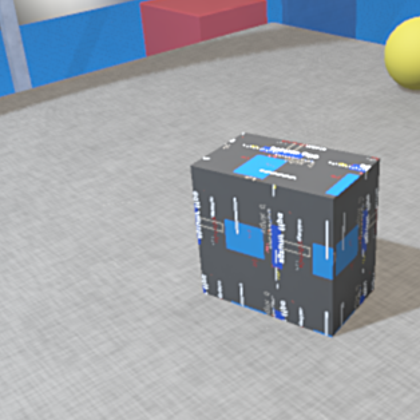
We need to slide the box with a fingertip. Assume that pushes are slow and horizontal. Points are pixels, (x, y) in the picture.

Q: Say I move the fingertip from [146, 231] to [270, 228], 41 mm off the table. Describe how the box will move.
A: It slides along with almost no turn.

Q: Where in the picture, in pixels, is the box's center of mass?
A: [285, 229]

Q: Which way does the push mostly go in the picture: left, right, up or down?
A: right
